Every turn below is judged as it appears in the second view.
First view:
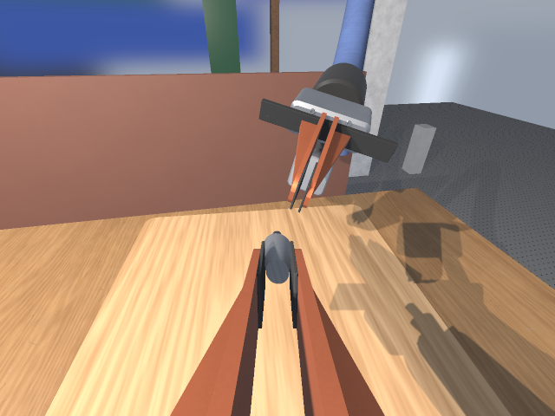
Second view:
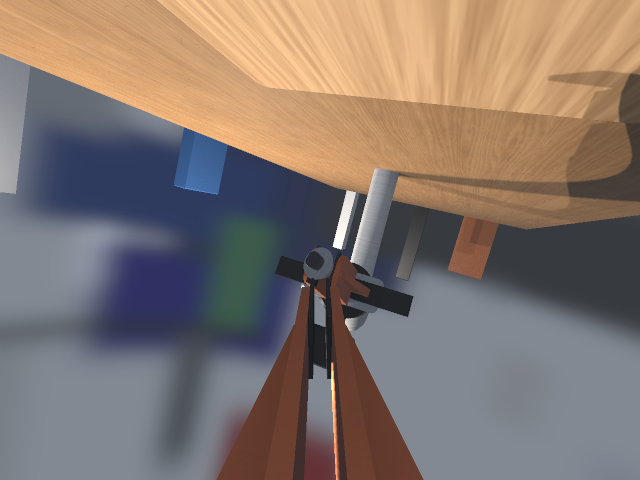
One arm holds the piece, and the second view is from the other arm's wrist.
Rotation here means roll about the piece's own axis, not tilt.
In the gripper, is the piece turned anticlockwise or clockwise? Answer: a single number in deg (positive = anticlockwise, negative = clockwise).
-16
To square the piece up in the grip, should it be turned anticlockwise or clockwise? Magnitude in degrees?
16 degrees anticlockwise
